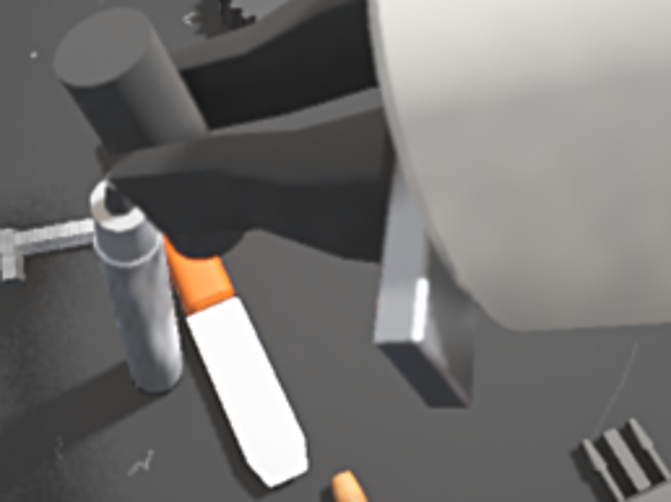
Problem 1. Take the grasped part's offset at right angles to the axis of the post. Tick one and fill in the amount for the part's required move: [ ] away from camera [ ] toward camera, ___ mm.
Away from camera, 16.0 mm
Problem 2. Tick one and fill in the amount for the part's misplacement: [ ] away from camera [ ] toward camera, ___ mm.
Toward camera, 16.0 mm
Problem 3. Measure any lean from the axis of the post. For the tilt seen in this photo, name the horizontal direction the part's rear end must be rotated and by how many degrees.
Right, 16.3°
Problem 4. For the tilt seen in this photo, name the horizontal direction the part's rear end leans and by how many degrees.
Left, 16.3°
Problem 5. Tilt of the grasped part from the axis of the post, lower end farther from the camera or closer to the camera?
Closer
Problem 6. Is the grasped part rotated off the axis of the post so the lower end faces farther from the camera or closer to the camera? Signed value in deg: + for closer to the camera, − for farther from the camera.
11.8
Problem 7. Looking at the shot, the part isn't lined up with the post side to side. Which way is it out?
Right
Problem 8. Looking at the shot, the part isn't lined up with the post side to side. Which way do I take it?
Left
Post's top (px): [115, 179]
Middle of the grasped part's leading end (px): [209, 224]
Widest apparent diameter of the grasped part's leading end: 88 px
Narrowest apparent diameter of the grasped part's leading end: 68 px
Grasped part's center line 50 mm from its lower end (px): [107, 54]
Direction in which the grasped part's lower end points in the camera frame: [0.35, 0.67, 0.65]
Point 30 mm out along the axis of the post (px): [98, 100]
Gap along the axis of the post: 4.9 mm
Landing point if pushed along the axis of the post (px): [209, 235]
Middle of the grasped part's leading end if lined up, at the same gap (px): [113, 168]
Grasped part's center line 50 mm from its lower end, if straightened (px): [200, 79]
